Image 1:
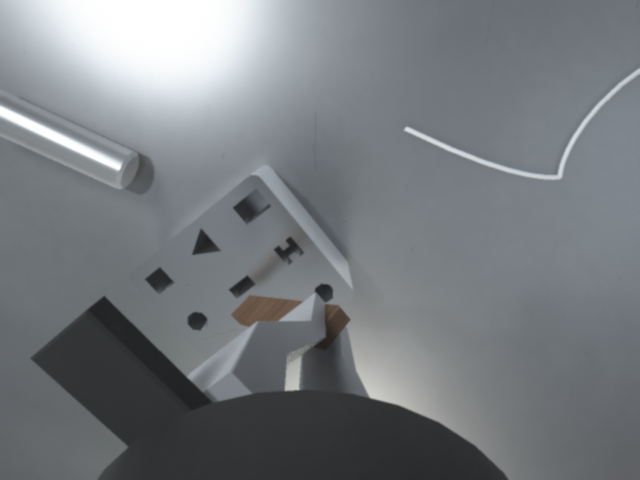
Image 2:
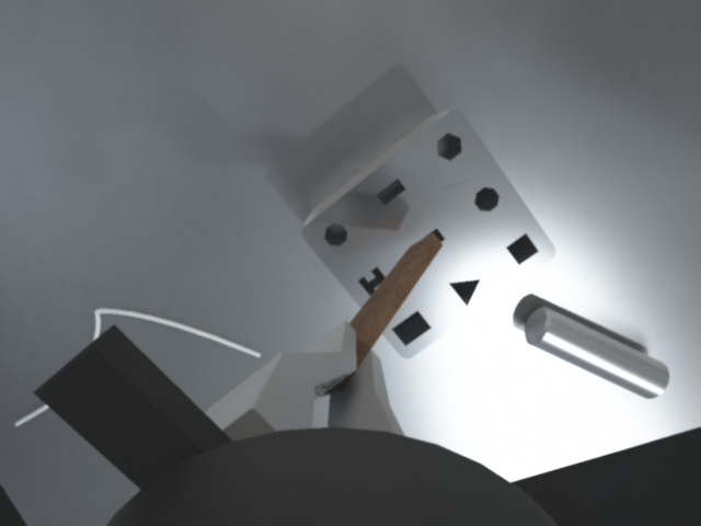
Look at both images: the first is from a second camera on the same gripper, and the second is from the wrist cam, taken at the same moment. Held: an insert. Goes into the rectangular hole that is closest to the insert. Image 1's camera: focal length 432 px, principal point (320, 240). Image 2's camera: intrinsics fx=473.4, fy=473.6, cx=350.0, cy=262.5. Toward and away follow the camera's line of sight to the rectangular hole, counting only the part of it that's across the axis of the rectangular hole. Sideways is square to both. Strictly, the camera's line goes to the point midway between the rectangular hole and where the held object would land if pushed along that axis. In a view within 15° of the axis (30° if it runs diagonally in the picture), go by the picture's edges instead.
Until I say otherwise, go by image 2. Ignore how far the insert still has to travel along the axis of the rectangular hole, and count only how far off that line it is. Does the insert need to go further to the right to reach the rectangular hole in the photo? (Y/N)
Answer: Y
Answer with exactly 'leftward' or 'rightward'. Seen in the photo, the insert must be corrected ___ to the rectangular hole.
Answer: rightward
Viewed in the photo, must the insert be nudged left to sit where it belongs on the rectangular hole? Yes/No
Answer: No
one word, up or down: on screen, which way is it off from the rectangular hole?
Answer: up
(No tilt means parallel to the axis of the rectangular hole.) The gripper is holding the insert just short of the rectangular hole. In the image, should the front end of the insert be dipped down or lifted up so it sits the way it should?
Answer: down
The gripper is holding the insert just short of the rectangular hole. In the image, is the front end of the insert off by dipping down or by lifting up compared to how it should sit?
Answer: up
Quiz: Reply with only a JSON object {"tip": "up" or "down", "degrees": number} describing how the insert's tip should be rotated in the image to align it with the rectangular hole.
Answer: {"tip": "down", "degrees": 17}
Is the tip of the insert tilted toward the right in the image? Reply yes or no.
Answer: yes
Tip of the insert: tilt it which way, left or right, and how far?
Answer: 28° to the left
